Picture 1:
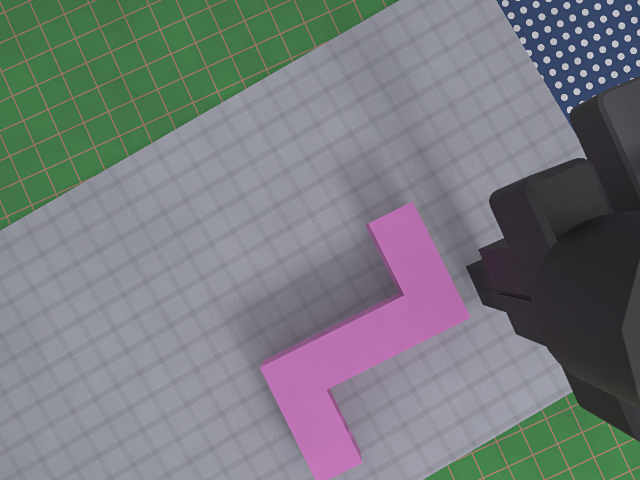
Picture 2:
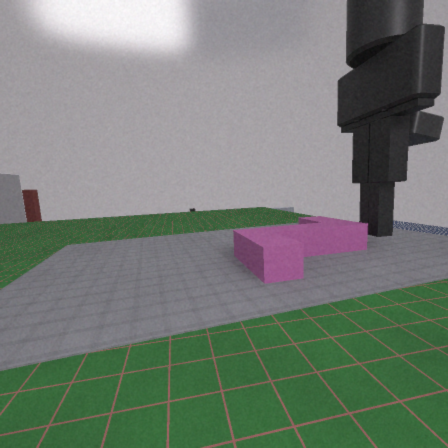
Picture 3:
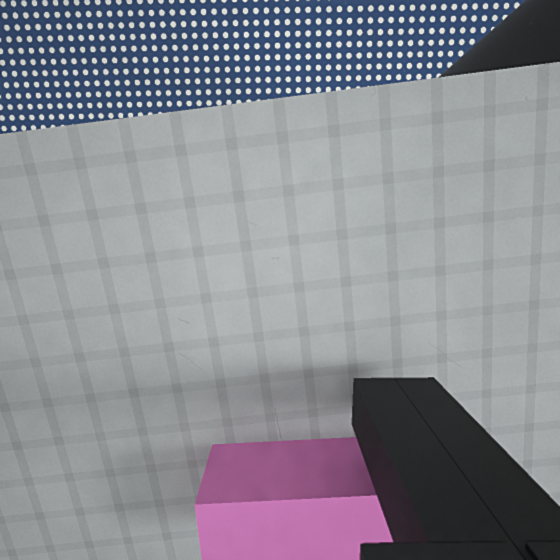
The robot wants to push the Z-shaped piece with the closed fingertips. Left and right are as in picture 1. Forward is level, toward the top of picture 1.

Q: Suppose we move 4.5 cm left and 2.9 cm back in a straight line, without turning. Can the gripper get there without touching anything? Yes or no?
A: No
